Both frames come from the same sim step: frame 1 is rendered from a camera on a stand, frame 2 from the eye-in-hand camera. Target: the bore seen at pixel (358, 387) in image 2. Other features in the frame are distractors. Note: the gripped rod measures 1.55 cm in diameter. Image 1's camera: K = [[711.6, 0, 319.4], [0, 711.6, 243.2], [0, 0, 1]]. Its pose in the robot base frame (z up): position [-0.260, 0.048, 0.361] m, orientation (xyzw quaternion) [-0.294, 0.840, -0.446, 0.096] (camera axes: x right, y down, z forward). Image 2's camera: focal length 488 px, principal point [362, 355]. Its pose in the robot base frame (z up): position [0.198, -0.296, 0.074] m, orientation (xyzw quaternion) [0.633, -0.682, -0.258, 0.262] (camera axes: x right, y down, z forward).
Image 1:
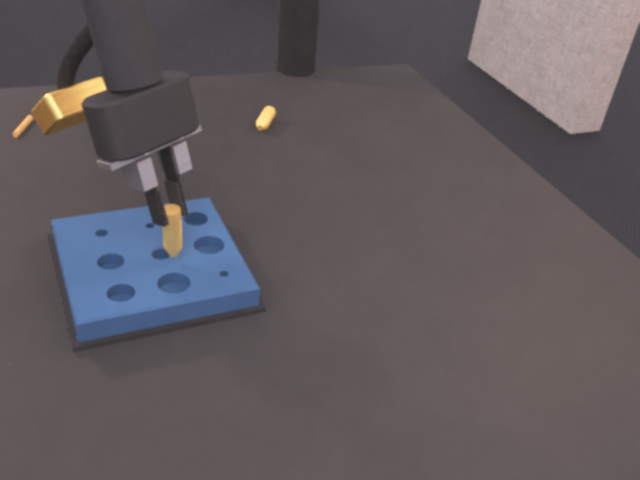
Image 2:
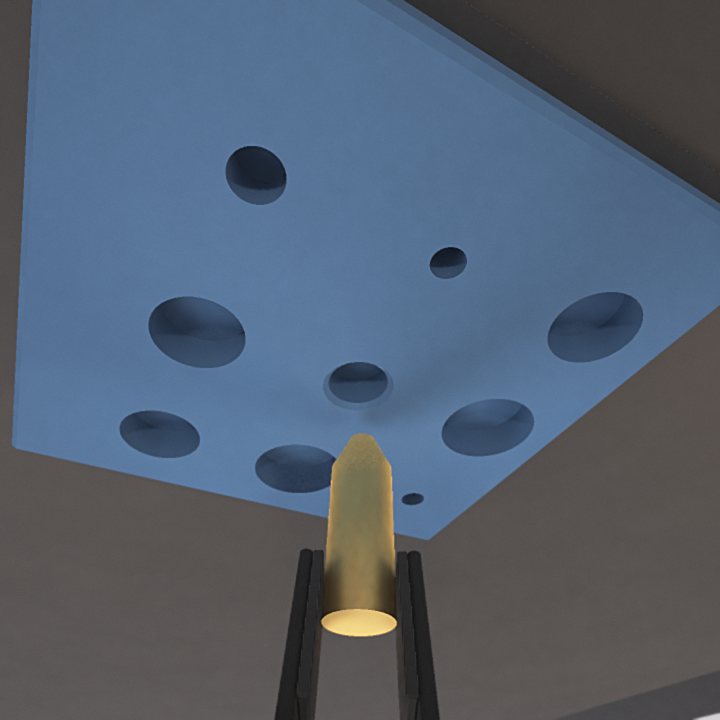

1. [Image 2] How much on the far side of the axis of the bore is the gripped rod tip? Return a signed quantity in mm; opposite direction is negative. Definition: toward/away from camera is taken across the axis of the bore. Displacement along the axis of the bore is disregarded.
15.1

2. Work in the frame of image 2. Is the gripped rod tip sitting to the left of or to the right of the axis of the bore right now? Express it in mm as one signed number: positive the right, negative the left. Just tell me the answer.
0.5

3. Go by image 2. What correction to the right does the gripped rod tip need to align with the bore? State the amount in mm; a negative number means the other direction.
-0.5

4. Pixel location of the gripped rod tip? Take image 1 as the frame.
[173, 254]

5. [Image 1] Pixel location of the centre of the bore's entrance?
[161, 252]

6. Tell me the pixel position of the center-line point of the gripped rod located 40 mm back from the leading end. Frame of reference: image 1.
[171, 215]

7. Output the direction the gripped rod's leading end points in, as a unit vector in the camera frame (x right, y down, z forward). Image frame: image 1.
[-0.07, 0.79, 0.61]

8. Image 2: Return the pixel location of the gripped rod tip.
[362, 441]

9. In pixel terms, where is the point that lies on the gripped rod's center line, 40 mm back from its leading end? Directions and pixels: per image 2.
[359, 591]

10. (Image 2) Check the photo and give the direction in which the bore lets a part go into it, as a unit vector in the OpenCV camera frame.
[-0.03, -0.68, 0.73]

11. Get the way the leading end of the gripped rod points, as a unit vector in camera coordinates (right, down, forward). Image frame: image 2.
[0.01, -0.68, 0.73]

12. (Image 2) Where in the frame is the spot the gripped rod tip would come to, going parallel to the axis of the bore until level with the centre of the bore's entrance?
[361, 423]

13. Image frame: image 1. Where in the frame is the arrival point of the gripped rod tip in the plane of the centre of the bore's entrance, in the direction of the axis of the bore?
[174, 260]

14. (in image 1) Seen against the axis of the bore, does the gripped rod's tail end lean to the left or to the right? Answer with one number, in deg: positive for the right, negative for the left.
-2

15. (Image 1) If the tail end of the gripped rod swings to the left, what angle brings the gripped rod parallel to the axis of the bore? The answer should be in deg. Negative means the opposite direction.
-2

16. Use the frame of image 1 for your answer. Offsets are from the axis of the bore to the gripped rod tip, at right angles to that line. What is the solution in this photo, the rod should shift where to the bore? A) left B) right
A

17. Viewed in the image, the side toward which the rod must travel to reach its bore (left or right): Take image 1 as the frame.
Left
